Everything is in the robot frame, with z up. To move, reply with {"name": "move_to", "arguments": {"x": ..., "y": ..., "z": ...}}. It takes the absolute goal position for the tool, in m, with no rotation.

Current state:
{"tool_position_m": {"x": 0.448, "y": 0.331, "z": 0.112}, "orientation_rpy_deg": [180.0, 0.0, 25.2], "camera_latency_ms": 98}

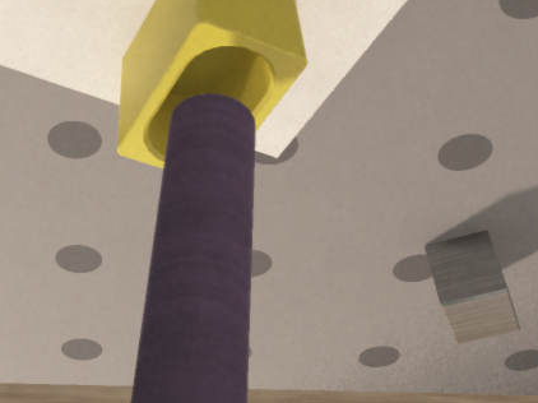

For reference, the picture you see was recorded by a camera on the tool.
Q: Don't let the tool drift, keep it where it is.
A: {"name": "move_to", "arguments": {"x": 0.448, "y": 0.331, "z": 0.112}}
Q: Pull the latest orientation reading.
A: [180.0, 0.0, 25.2]
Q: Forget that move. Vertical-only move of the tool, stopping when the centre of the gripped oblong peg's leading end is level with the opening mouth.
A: {"name": "move_to", "arguments": {"x": 0.448, "y": 0.331, "z": 0.096}}
